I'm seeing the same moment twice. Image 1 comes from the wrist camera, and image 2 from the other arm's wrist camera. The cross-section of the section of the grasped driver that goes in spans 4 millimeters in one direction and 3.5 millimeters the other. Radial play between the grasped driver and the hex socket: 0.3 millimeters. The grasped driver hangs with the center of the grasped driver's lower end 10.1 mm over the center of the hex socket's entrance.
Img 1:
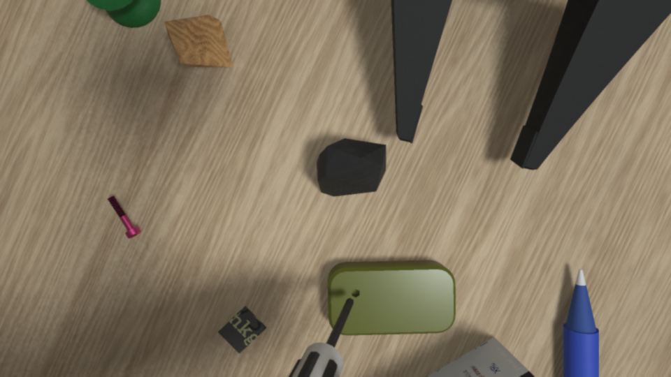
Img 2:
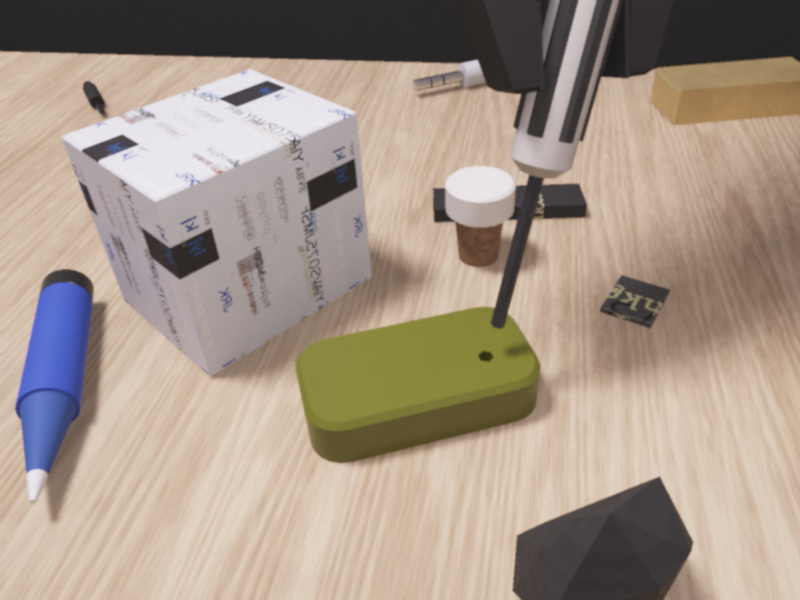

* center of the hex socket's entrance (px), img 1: (355, 293)
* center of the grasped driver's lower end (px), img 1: (350, 301)
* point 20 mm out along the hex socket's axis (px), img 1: (358, 305)
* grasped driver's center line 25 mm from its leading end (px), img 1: (338, 328)
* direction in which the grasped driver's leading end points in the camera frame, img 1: [0.26, -0.22, 0.94]
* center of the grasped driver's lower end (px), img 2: (497, 325)
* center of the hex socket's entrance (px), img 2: (485, 356)
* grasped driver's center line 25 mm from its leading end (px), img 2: (518, 244)
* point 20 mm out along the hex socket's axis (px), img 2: (488, 303)
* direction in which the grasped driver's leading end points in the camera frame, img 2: [-0.18, 0.89, 0.42]
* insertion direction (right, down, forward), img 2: [0.04, 0.77, 0.63]
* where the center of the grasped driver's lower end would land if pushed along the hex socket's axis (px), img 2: (495, 351)
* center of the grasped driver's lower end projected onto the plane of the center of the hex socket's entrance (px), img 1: (349, 295)
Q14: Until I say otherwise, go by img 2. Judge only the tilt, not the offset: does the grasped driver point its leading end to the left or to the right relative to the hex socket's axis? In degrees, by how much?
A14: 10° left
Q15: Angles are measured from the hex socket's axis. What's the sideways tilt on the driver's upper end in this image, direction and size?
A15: Right, 10°
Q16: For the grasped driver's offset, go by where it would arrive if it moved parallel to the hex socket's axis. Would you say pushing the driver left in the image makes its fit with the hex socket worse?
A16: No
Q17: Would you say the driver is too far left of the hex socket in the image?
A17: No
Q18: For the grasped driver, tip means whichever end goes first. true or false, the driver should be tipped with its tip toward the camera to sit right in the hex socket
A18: false
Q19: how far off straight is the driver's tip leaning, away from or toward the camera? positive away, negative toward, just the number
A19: -16°
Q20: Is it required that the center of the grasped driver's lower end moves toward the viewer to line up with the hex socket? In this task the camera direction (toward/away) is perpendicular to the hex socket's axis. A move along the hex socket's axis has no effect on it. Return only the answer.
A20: yes
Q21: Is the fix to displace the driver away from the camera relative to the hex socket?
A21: No
